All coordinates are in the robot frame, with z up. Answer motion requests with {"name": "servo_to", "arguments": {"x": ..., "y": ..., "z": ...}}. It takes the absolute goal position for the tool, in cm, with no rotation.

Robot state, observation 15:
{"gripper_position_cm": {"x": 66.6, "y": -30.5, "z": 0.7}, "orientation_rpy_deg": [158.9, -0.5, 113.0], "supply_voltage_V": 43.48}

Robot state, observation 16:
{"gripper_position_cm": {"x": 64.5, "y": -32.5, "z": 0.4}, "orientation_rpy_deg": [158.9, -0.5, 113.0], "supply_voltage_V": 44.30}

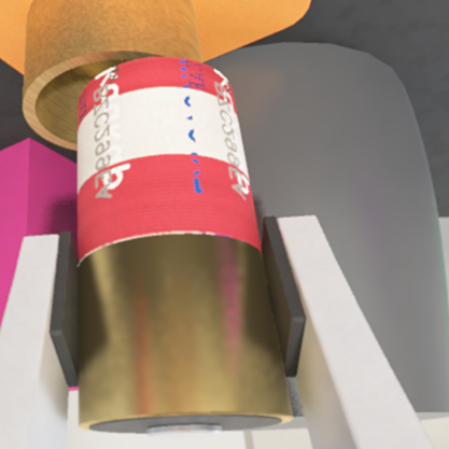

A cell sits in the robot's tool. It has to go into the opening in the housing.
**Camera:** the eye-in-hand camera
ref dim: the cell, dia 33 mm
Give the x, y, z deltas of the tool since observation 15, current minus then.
{"x": -2.1, "y": -2.0, "z": -0.3}
